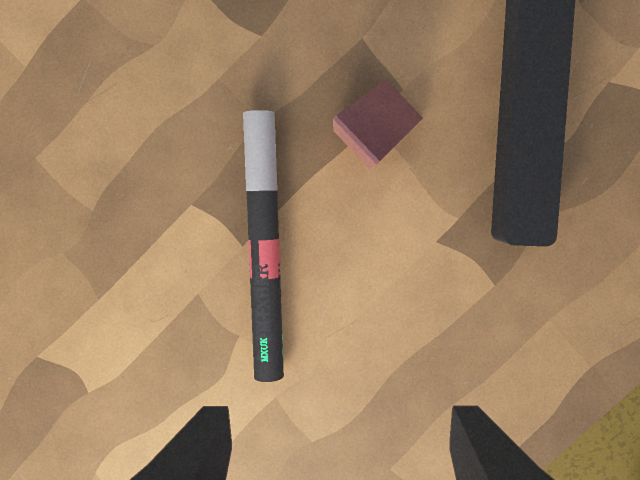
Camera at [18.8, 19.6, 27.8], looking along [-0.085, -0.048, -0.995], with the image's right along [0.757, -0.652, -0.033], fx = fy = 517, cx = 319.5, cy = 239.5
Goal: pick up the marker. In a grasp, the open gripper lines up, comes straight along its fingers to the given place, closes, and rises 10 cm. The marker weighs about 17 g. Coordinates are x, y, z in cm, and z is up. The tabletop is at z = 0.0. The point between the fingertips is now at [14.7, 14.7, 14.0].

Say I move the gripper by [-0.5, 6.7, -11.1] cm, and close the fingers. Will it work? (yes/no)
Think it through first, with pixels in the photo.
Open fingertips: [178, 228] and [303, 227]
Their height above the table: 2.9 cm
Way in: clear.
Between the pads: nothing. They close 1.2 cm short of it.
Answer: no
